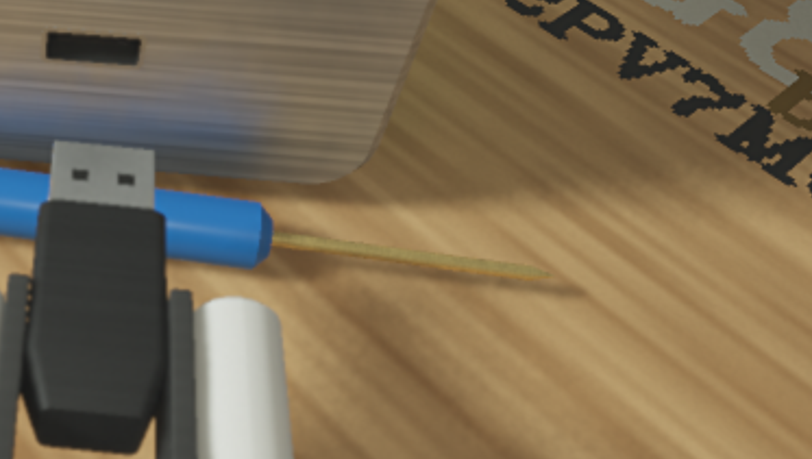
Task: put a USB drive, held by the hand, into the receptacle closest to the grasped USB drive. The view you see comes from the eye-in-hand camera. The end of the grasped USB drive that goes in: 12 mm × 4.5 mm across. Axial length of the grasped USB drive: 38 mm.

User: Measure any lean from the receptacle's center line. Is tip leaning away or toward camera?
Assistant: away

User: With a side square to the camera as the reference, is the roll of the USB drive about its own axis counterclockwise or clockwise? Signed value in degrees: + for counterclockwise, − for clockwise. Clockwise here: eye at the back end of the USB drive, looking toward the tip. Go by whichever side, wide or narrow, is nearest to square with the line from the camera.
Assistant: -4

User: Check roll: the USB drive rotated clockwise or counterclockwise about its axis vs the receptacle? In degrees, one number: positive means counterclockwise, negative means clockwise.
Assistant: -1

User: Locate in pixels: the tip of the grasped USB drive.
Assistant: (102, 157)

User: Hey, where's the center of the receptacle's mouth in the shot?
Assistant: (92, 48)

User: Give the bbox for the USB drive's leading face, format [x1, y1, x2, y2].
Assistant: [51, 139, 155, 176]

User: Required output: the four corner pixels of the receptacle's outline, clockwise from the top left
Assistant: (46, 30), (142, 38), (137, 66), (45, 58)

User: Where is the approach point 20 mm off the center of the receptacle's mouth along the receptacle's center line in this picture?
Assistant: (86, 160)

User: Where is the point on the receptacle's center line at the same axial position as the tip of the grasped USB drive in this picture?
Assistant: (86, 157)

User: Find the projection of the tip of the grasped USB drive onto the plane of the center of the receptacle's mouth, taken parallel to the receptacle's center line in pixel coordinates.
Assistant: (107, 48)
